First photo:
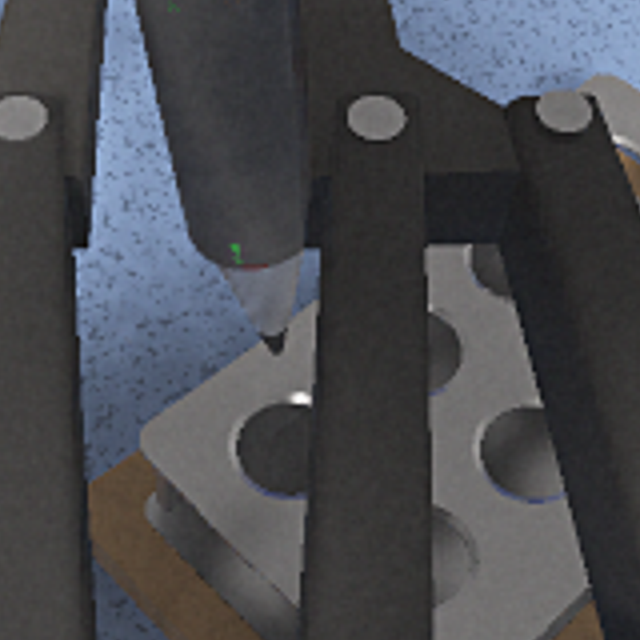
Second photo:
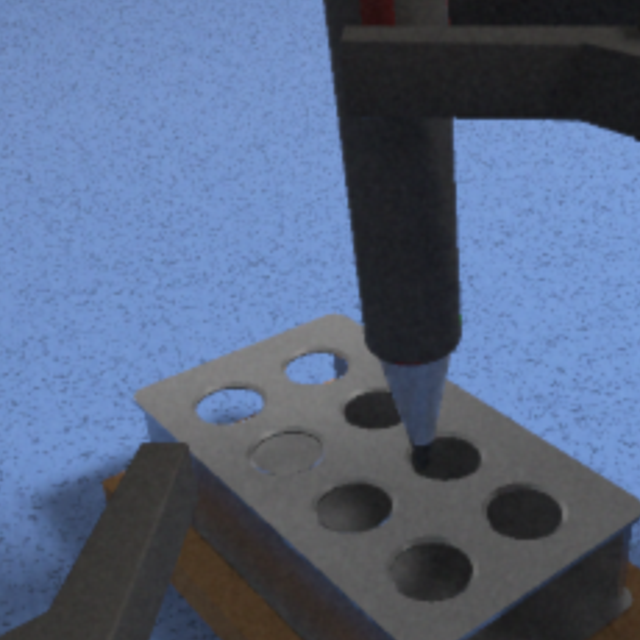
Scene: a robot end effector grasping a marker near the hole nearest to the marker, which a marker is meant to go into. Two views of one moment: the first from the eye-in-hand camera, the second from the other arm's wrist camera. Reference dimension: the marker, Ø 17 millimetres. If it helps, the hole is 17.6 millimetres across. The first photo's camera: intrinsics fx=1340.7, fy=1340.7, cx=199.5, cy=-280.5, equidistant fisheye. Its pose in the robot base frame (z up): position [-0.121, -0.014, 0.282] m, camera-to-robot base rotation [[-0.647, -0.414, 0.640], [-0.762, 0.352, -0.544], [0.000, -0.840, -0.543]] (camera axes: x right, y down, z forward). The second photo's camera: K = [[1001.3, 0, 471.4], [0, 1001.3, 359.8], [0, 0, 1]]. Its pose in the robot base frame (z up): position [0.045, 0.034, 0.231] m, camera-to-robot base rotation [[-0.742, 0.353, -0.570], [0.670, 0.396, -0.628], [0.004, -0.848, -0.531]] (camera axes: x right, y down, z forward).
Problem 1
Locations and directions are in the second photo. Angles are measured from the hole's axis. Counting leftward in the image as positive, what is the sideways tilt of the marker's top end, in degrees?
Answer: 2°
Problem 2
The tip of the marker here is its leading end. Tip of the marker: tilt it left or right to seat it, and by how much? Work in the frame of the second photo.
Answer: Left by 2°
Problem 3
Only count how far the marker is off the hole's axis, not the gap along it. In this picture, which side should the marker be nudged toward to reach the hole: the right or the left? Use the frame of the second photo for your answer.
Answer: It should be nudged toward the right.
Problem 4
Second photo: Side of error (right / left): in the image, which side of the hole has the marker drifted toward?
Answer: Left
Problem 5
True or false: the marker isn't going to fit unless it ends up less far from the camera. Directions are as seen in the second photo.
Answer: False
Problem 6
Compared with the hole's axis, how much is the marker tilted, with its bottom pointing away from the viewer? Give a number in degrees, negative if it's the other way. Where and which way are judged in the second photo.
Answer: 8
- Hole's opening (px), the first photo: [291, 445]
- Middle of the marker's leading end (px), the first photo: [276, 350]
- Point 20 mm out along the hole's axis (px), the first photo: [298, 388]
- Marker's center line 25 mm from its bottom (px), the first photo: [259, 251]
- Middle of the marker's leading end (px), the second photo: [424, 466]
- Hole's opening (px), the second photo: [431, 567]
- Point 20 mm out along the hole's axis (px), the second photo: [430, 494]
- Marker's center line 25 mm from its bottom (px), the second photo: [416, 368]
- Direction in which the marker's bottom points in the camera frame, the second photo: [0.03, 0.77, 0.64]
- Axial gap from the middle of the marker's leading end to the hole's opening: 0.0301 m
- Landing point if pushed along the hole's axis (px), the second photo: [427, 579]
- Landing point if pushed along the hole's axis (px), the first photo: [268, 440]
